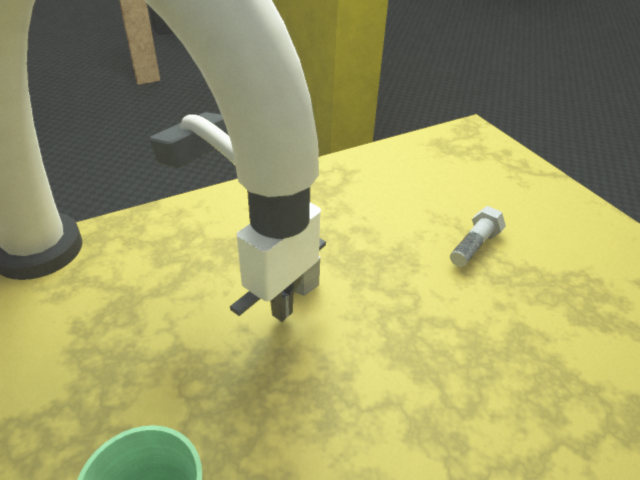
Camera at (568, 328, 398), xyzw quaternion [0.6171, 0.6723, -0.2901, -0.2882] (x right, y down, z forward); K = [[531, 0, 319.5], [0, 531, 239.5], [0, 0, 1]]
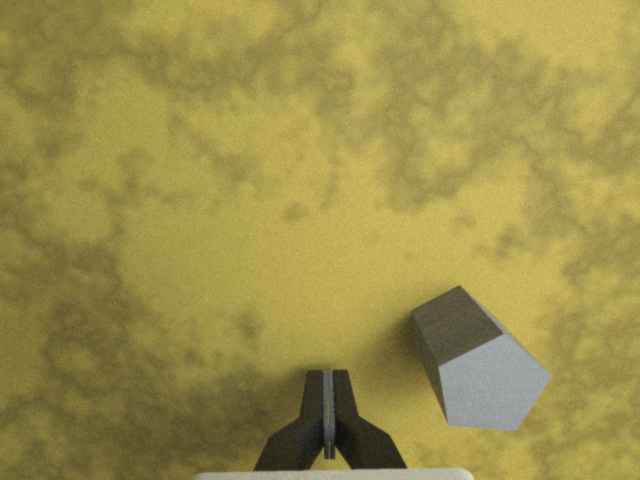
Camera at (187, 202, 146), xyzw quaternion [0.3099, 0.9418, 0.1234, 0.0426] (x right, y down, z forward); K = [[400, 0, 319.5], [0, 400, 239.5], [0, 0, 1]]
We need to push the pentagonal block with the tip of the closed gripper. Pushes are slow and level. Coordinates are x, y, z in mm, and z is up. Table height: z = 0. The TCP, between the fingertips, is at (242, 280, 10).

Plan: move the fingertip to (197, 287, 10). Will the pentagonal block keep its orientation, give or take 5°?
No
